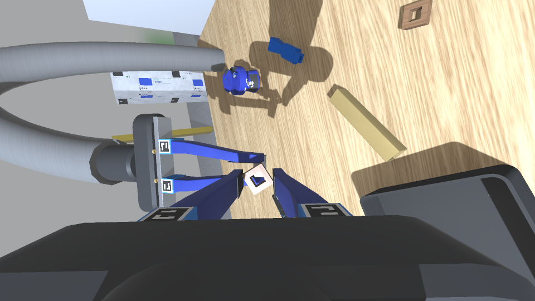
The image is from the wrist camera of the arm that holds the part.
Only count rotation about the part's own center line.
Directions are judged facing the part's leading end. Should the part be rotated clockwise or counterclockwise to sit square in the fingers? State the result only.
Counterclockwise

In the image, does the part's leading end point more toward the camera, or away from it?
Away

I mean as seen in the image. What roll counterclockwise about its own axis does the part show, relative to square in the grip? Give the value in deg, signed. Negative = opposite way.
30.7
